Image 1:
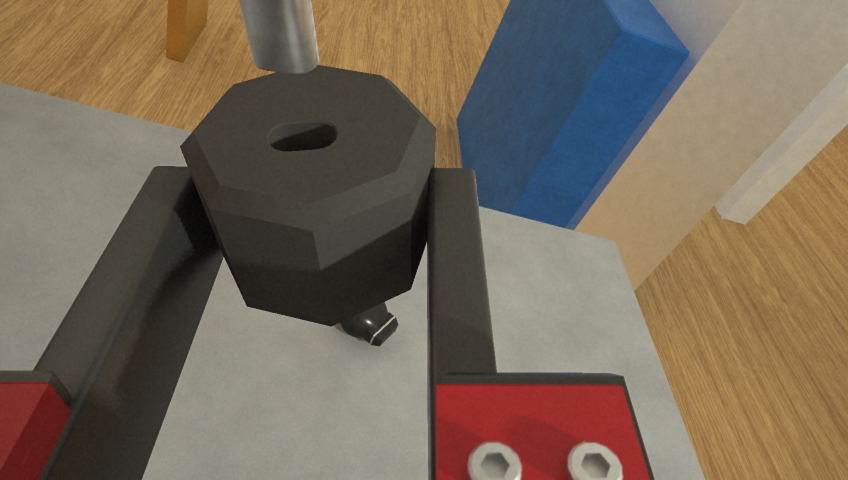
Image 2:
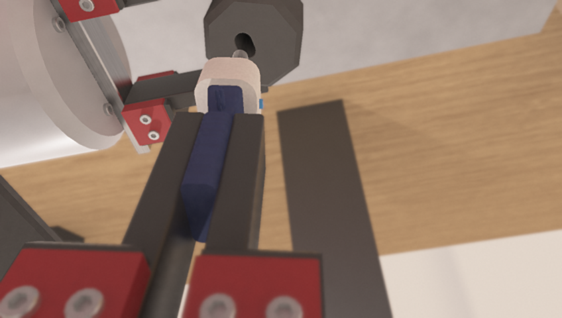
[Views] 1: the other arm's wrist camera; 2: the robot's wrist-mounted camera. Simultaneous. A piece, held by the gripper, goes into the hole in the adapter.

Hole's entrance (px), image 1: (302, 135)
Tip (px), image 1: (286, 62)
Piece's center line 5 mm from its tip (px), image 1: (279, 22)
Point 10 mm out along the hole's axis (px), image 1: (290, 70)
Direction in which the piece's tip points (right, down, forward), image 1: [-0.02, 0.66, 0.75]
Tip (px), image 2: (240, 61)
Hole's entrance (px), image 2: (245, 45)
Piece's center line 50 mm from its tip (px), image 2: (213, 173)
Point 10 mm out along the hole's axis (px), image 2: (241, 60)
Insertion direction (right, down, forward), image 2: [0.04, -0.68, 0.73]
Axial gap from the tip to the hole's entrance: 11.1 mm
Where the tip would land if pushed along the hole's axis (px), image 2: (244, 44)
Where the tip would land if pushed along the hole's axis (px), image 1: (299, 135)
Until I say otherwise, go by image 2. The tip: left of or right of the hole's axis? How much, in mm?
Left, 0.2 mm
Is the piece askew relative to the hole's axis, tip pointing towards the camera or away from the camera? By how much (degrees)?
Away, 0.3°
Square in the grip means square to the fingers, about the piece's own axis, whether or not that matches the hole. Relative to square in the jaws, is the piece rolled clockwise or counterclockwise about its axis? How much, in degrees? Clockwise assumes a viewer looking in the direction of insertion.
0.0°
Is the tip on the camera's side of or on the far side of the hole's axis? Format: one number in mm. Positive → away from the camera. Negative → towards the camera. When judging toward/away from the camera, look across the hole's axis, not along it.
-0.3
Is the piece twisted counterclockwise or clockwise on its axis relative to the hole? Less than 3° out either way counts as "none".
Clockwise
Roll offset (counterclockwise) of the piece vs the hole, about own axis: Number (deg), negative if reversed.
-18.7
